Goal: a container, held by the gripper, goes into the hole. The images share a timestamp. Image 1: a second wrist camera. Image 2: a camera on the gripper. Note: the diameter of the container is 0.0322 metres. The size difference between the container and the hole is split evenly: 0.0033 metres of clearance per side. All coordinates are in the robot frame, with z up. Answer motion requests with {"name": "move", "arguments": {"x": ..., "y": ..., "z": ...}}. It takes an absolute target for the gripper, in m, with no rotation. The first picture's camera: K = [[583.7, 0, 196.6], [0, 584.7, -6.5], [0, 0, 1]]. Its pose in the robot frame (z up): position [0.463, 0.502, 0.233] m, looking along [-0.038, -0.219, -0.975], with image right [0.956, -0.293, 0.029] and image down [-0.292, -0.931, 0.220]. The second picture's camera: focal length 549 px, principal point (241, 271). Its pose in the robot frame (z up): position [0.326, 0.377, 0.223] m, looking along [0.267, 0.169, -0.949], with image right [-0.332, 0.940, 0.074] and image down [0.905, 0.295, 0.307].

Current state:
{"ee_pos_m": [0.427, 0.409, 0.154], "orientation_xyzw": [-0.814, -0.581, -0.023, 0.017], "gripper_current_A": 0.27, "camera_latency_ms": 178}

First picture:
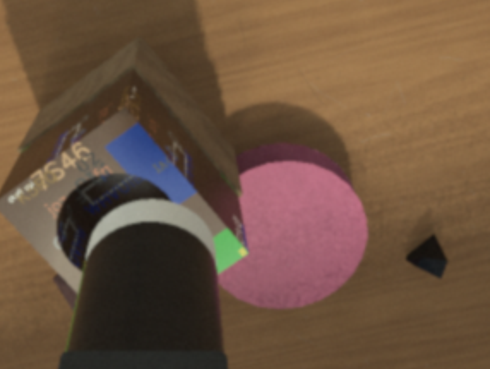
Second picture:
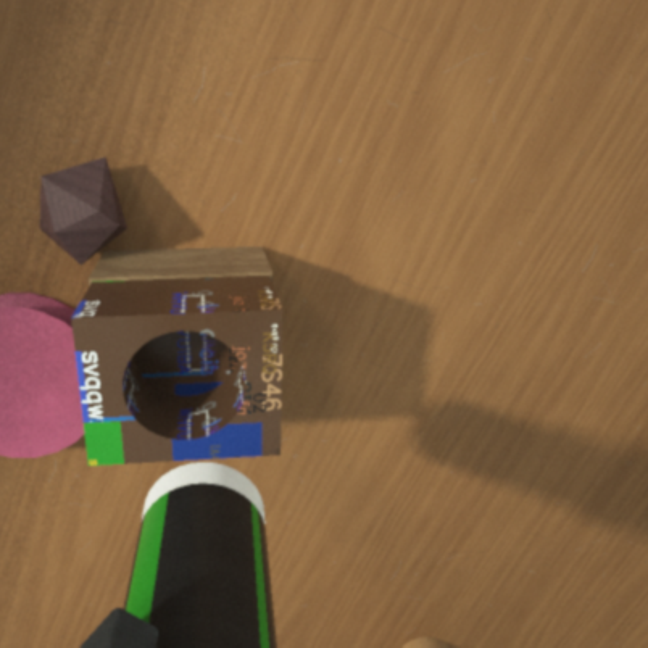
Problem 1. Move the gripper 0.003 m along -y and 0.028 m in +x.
{"name": "move", "arguments": {"x": 0.455, "y": 0.406, "z": 0.154}}

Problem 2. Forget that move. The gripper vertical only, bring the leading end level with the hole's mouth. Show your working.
Now at [0.427, 0.409, 0.154]
Move by [0.000, 0.000, -0.032]
x: 0.427 + 0.000 = 0.427
y: 0.409 + 0.000 = 0.409
z: 0.154 - 0.032 = 0.122
Answer: {"name": "move", "arguments": {"x": 0.427, "y": 0.409, "z": 0.122}}
